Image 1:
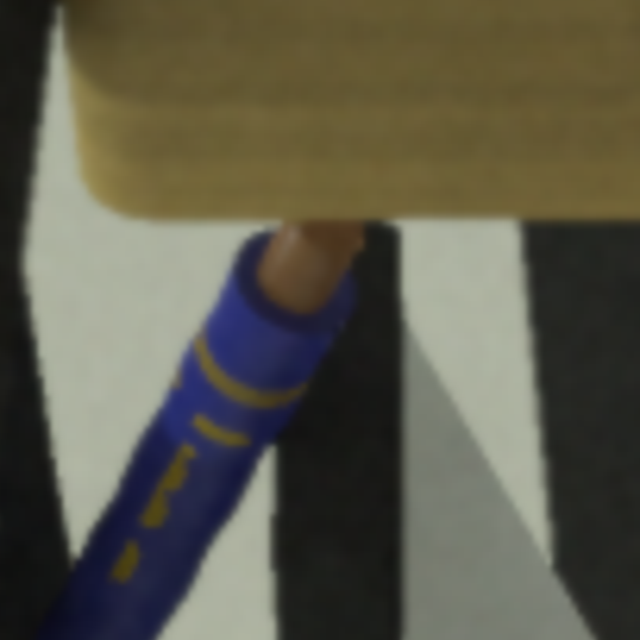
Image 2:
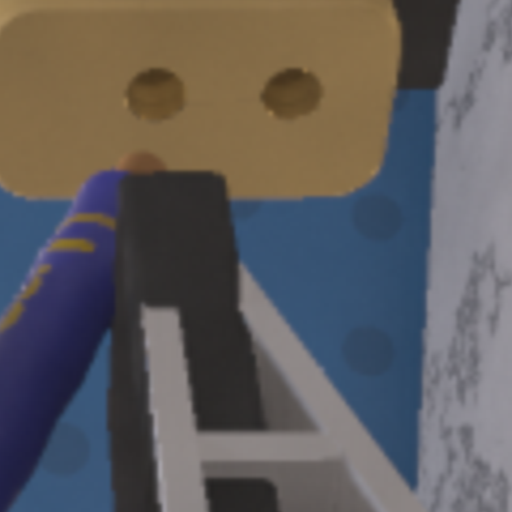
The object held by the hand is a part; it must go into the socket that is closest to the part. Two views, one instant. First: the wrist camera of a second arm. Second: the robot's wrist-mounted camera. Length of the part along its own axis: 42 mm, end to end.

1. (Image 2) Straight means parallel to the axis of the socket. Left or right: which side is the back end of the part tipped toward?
Left

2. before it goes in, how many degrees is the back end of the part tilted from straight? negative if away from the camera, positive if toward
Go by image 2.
+5°

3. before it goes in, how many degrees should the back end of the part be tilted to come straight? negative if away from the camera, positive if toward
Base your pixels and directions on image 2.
-5°

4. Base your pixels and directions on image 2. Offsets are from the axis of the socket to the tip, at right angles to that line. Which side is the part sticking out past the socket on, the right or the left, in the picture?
left

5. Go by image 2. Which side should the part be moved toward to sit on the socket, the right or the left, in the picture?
right
